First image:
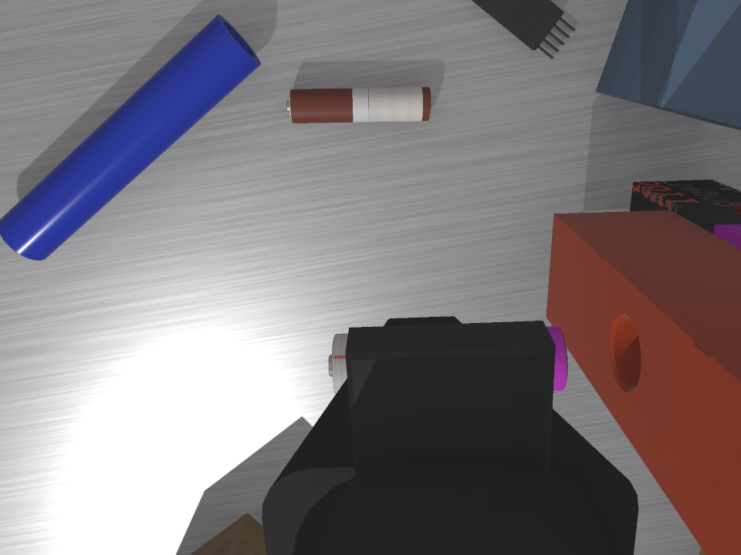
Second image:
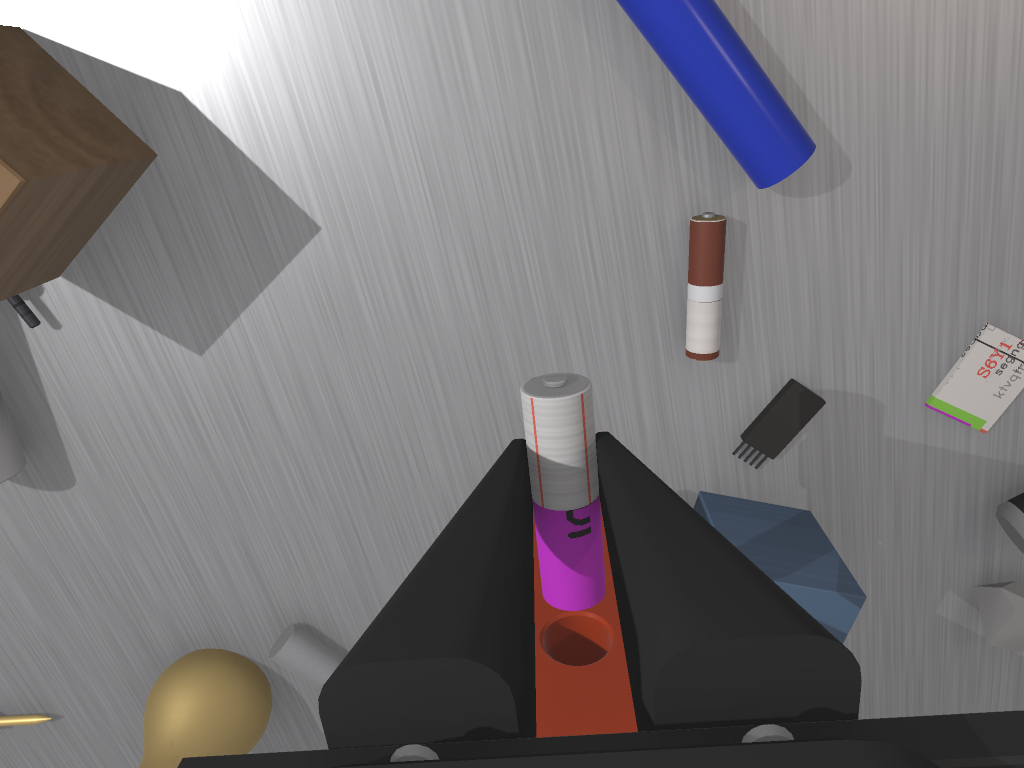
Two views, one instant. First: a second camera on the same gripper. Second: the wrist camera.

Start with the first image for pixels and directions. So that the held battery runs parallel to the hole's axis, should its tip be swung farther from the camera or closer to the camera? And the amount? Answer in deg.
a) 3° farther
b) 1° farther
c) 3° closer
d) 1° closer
a

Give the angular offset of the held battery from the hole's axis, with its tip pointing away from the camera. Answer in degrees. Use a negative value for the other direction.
-3

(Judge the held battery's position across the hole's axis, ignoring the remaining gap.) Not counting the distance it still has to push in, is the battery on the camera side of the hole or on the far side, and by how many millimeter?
On the camera side, 1.2 mm.

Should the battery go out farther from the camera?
Yes
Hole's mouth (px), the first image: [624, 352]
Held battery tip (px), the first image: [560, 358]
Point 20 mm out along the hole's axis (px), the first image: [535, 355]
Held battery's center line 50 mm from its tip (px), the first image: [335, 365]
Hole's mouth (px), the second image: [576, 637]
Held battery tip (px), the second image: [574, 591]
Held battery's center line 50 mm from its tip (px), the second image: [555, 384]
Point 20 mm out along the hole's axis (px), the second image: [573, 568]
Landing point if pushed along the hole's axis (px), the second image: [576, 641]
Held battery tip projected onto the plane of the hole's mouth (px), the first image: [626, 355]
